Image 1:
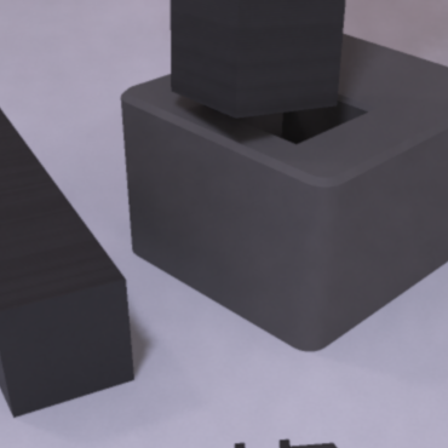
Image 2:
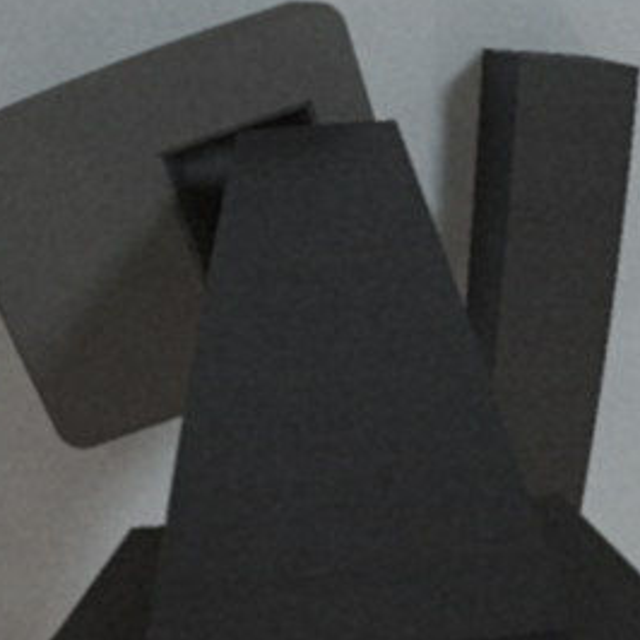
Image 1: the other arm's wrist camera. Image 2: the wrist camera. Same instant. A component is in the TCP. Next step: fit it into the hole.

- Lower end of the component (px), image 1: [252, 98]
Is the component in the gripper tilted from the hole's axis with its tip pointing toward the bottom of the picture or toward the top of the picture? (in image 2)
Up
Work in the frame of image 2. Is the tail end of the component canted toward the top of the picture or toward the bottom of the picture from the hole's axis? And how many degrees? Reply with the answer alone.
8° down
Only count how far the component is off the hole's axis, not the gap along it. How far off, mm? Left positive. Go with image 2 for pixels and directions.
-10 mm
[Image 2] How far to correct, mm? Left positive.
10 mm
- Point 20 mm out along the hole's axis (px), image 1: [295, 9]
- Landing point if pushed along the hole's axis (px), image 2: [319, 192]
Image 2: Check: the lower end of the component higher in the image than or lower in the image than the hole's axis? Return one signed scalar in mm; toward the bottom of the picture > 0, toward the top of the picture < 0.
-1
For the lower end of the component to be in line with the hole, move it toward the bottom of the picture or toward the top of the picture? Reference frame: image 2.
Down
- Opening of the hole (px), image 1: [289, 106]
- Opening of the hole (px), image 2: [258, 202]
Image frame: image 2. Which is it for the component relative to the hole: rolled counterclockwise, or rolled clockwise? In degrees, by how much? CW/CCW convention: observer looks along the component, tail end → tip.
13° clockwise
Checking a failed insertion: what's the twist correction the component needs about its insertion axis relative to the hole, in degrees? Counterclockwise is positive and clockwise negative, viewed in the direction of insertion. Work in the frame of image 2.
13°
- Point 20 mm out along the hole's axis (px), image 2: [265, 233]
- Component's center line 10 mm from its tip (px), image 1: [254, 47]
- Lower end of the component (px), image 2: [322, 197]
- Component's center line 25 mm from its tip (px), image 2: [327, 262]
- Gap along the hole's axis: 4 mm
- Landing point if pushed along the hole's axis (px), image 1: [252, 116]
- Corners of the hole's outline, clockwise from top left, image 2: [160, 157], [307, 106], [352, 246], [212, 294]
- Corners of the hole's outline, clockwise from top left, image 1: [208, 104], [284, 76], [370, 108], [295, 141]
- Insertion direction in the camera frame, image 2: [-0.15, -0.43, 0.89]
